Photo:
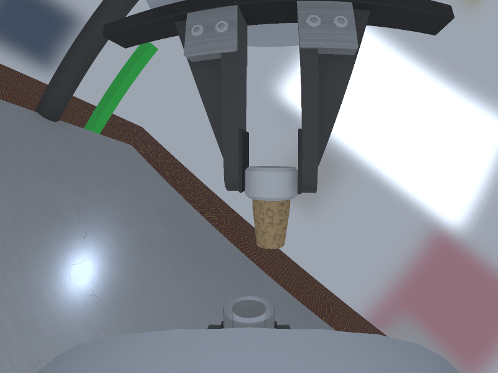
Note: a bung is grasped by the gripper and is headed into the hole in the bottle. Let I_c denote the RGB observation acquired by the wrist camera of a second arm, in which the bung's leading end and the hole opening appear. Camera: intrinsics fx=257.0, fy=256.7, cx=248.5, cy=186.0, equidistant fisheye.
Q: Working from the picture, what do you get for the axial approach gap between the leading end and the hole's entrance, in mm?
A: 25.7
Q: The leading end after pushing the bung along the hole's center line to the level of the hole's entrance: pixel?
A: (268, 310)
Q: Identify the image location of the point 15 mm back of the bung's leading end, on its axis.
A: (271, 198)
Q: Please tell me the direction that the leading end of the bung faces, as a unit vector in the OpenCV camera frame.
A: [0.00, 0.99, 0.12]
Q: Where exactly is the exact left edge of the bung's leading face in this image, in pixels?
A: (256, 244)
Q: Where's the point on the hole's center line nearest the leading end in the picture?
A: (248, 242)
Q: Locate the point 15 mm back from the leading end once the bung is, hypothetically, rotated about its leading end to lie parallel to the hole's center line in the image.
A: (271, 198)
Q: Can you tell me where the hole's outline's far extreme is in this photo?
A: (249, 299)
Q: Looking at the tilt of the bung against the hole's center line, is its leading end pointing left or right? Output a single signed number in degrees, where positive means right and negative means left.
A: 0
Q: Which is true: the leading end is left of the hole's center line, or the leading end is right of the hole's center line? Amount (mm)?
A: 7.0 mm right
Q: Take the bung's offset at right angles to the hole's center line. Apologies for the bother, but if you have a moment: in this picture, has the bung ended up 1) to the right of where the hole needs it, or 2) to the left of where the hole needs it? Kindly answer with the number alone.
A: 1
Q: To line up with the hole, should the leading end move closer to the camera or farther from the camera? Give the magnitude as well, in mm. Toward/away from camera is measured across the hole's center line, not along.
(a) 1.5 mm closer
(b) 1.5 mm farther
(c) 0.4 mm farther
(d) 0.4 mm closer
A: b
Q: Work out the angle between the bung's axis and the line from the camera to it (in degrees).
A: 71
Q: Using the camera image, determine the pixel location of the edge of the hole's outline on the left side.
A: (231, 307)
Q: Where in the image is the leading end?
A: (270, 244)
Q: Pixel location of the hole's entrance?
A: (248, 308)
